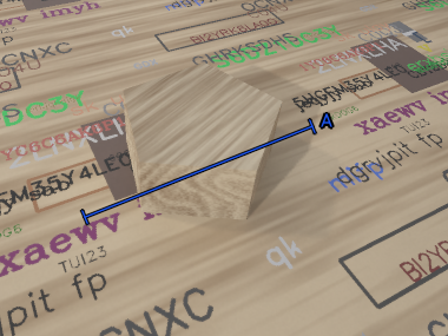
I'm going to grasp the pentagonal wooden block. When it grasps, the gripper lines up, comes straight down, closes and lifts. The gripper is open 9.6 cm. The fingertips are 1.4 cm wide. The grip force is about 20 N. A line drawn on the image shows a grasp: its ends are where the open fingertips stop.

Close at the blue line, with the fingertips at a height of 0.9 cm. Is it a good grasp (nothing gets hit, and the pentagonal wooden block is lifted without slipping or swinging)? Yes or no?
Yes
